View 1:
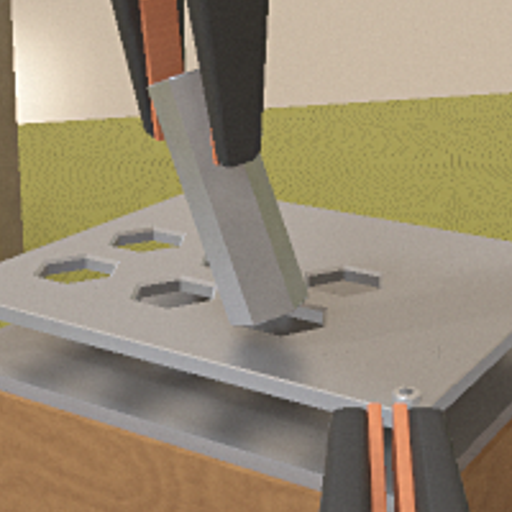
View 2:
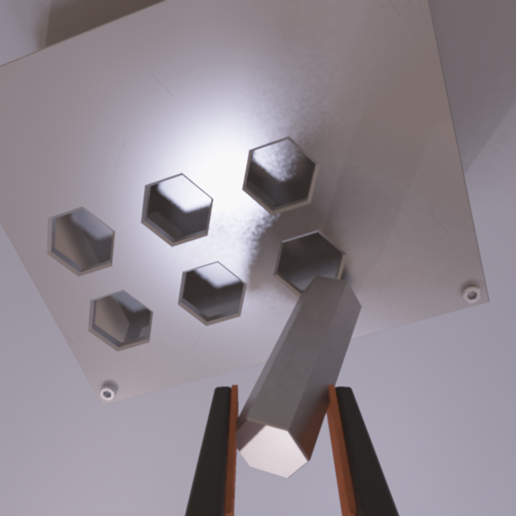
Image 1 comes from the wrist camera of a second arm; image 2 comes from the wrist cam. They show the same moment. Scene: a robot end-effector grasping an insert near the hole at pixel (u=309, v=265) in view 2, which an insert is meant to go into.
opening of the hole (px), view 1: (283, 316)
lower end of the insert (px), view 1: (270, 312)
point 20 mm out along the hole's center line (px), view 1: (283, 240)
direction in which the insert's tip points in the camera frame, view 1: [0.32, 0.94, 0.08]
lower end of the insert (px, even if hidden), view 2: (331, 299)
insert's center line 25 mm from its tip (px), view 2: (309, 350)
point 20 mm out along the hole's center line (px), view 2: (313, 293)
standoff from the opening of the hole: 5.7 mm
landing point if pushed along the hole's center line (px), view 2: (329, 291)
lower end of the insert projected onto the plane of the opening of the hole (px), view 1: (270, 334)
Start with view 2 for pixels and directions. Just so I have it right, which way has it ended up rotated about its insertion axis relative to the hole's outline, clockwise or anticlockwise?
Clockwise
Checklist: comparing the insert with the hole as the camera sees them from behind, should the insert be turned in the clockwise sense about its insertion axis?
No
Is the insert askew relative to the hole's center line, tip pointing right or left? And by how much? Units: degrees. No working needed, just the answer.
20 degrees right
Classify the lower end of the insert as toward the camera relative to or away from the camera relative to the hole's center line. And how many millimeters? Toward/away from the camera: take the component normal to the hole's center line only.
10.5 mm away
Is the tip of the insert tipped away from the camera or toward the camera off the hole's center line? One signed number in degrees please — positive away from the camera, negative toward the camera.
-6
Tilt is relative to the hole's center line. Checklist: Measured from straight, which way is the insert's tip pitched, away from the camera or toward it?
The tip is pitched 6° toward the camera.
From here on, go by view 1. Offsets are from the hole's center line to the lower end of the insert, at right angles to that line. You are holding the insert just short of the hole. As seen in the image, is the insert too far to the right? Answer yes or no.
No
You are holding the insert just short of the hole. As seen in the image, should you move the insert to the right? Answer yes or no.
Yes
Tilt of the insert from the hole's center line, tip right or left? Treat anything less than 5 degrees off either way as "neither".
right
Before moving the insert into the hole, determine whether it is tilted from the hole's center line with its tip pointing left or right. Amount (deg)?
19 degrees right
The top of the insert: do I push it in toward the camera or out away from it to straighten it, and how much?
In toward the camera, 9 degrees
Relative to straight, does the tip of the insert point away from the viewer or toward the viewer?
toward
